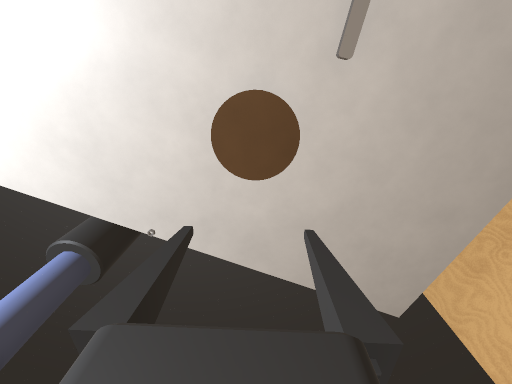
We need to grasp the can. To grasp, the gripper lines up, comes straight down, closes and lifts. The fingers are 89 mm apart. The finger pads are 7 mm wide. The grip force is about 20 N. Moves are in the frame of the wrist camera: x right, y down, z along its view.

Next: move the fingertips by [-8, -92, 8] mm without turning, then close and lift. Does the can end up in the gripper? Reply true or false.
false

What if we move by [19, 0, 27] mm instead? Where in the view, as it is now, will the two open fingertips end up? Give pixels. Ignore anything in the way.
[221, 224] and [317, 227]

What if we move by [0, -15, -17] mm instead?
[186, 212] and [309, 216]
